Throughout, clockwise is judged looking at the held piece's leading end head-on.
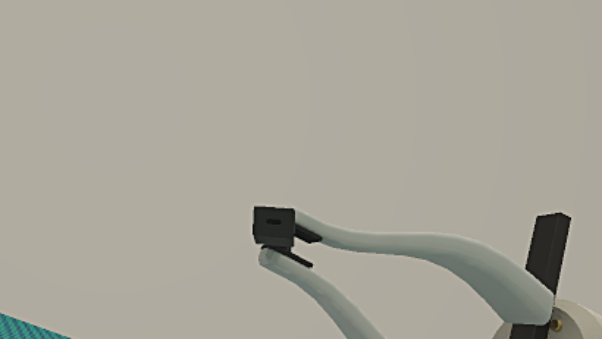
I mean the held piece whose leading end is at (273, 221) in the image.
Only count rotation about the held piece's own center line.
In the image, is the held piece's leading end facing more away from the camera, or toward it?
toward
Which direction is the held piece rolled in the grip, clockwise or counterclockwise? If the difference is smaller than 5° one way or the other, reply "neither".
counterclockwise
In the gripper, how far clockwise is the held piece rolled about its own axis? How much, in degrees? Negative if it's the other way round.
-18
